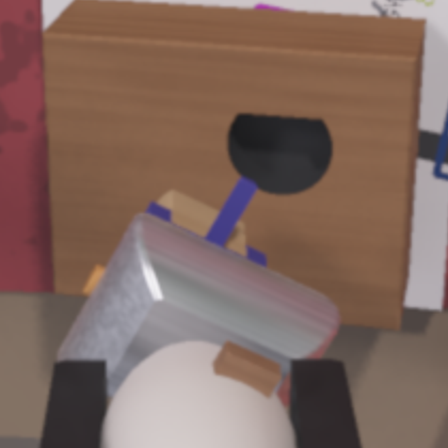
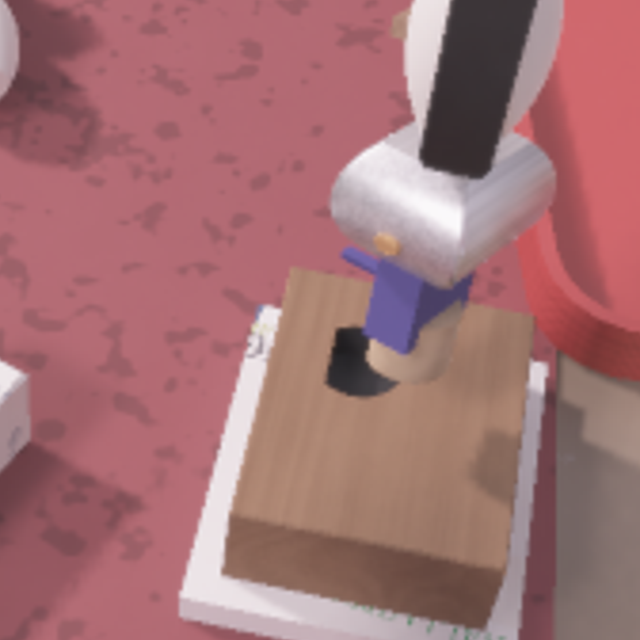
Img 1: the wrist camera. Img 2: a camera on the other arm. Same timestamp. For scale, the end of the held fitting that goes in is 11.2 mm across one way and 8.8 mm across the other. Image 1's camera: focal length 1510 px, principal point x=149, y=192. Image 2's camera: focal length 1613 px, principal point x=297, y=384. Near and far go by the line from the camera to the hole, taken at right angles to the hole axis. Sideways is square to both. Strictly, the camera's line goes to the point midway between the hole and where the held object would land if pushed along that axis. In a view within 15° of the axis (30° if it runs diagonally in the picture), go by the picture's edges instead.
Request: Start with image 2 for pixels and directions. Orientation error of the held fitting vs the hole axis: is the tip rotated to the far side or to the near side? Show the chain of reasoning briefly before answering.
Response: If it were straight, the held fitting would be seen about 41° from end-on
It's seen about 54° from end-on
Its rear end leans 54 - 41 = 13° to the far side, so its tip points to the near side
Answer: near side
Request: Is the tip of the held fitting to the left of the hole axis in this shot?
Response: no
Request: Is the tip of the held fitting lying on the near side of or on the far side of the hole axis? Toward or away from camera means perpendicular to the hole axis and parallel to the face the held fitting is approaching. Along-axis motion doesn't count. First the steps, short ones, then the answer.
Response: Image 2: tip at x=406, y=357, hole at x=358, y=361
Image 1: tip at x=195, y=226, hole at x=279, y=146
Let g be the gap along the axis, d the offset away from image 2's camera, and s the offset to the right in image 2
s ≈ 6.0 mm
In image 2 it looks 1.7 mm out along the axis: 0.66 g + 0.76 d - 0.02 s = 1.7
In image 1 it looks -5.4 mm across the axis (right is positive): 0.95 d + 0.31 s = -5.4
Solving: g = 11.6 mm, d = -7.6 mm
Answer: near side
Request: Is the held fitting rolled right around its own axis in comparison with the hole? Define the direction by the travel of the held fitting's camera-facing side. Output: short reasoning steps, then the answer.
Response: Across its tip, its midline runs from x=379, y=343 to x=433, y=372
Matched to the hole, that would run from x=374, y=351 to x=438, y=364
So it's rolled about 28° left
Answer: no
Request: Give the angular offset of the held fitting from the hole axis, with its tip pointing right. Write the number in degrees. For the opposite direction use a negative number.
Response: 0
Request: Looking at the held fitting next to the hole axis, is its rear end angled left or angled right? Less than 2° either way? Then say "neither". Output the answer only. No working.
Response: neither
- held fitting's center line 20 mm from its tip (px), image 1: x=196, y=313
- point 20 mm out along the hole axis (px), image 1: x=249, y=218
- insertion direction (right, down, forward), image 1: [0.24, -0.41, 0.88]
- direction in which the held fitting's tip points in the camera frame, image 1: [0.02, -0.43, 0.90]
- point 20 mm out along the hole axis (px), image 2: x=379, y=260
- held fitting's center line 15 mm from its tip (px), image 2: x=429, y=261
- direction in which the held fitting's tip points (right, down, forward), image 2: [-0.15, 0.78, 0.61]
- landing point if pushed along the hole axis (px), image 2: x=392, y=413
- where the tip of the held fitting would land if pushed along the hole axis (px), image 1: x=215, y=185
